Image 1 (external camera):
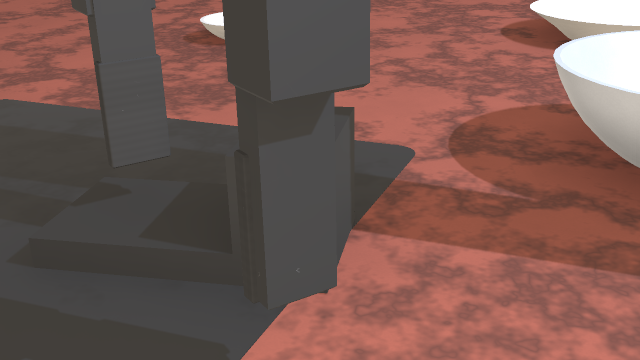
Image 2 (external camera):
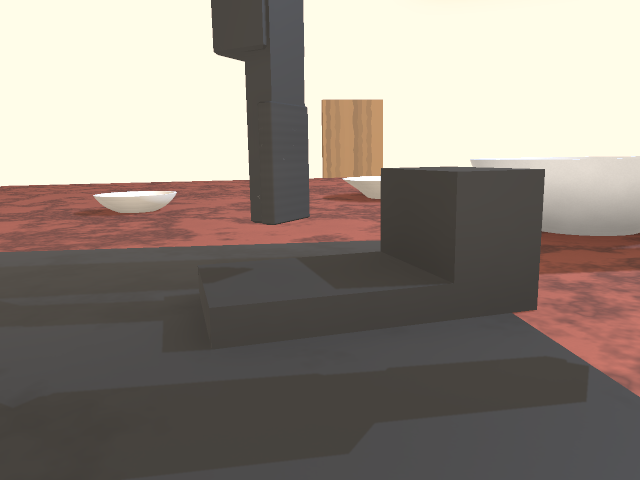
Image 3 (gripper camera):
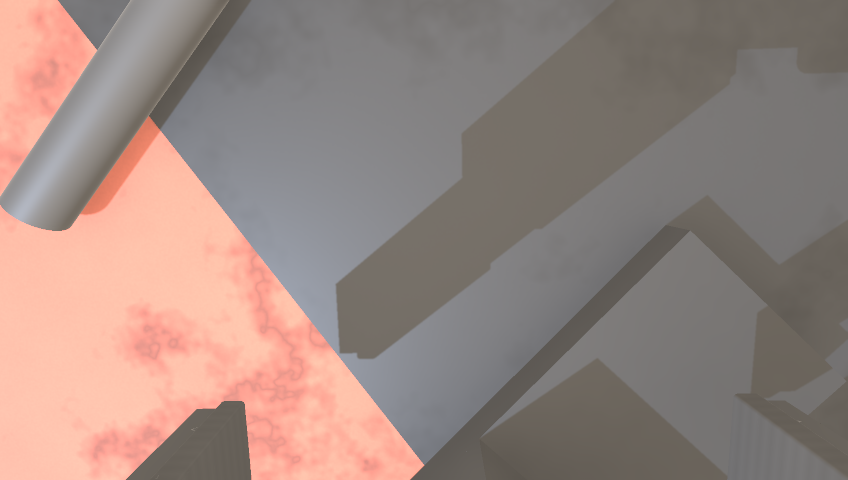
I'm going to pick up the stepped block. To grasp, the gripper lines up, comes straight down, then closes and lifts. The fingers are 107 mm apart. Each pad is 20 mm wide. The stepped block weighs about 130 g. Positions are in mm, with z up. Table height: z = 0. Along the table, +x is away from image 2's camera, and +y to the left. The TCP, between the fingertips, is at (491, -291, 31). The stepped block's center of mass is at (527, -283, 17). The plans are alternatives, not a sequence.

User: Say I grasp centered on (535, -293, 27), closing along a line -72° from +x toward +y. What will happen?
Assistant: It's held firmly, and lifts cleanly.

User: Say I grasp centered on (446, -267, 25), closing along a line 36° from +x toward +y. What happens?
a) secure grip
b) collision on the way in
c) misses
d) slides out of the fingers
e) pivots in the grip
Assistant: c

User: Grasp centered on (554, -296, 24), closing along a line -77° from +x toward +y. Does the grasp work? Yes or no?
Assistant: Yes
